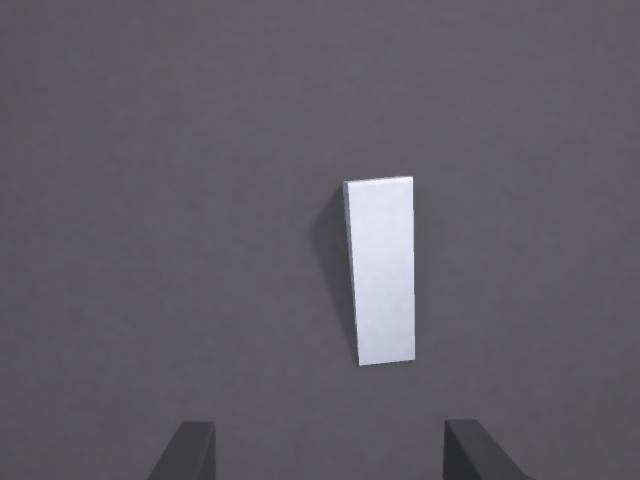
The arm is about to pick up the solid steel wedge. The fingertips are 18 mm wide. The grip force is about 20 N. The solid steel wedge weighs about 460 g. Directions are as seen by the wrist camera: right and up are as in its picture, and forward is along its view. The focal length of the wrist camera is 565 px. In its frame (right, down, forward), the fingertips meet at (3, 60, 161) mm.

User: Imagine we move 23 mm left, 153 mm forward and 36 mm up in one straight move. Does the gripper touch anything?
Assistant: Yes

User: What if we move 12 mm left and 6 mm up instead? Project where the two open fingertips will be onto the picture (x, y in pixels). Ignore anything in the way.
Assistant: (173, 430) and (402, 428)

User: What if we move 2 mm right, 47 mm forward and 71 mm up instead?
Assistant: (246, 208) and (422, 210)

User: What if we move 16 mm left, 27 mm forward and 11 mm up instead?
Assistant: (182, 386) and (377, 385)

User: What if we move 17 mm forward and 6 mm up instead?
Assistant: (225, 412) and (431, 410)
